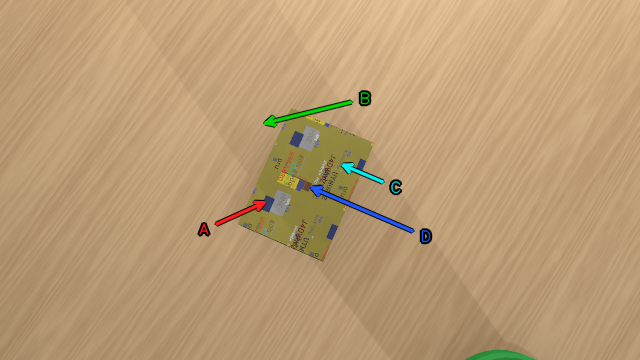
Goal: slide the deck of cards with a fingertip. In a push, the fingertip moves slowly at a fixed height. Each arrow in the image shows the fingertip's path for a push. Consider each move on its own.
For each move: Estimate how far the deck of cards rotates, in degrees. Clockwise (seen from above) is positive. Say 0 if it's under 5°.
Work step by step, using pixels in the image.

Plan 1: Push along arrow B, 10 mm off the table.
Center of mass: (306, 184)
Path: (350, 102) to (266, 123)
Looking along the push, its line passes 51 mm right of the center of mass.
Pushing on the right turns it counterclockwise.
Answer: -25

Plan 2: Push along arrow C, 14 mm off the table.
Center of mass: (306, 184)
Path: (382, 181) to (343, 165)
Looking along the push, its line passes 23 mm right of the center of mass.
Pushing on the right turns it counterclockwise.
Answer: -18
